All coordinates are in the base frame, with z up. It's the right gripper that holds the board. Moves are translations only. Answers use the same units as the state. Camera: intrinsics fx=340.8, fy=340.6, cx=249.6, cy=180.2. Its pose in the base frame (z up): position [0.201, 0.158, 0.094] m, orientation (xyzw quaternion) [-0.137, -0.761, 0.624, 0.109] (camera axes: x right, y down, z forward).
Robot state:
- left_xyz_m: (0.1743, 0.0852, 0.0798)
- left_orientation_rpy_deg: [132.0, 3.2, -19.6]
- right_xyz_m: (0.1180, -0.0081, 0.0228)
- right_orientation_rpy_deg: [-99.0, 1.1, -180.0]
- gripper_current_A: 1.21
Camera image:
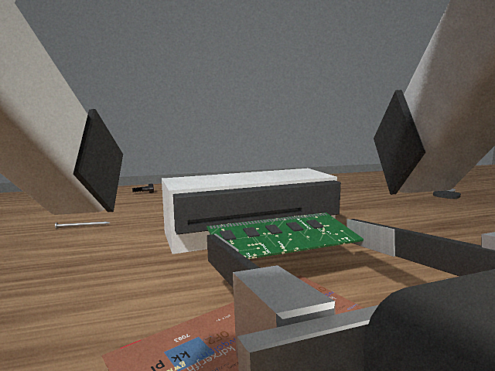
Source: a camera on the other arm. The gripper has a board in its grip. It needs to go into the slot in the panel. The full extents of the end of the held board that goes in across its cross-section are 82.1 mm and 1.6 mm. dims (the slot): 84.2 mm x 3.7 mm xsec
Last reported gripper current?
1.21 A
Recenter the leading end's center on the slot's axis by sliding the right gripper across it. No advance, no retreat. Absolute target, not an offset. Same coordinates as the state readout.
(0.1234, -0.0081, 0.0184)
